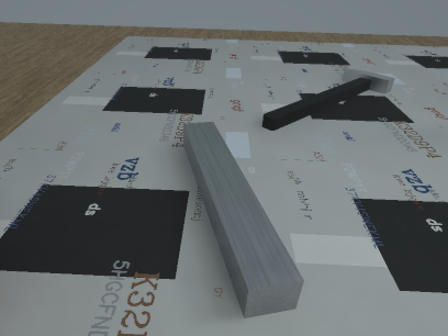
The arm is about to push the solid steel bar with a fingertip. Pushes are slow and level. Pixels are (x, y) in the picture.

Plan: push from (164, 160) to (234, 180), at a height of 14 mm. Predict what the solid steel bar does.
It slides, and turns clockwise by about 20° (seen from above).
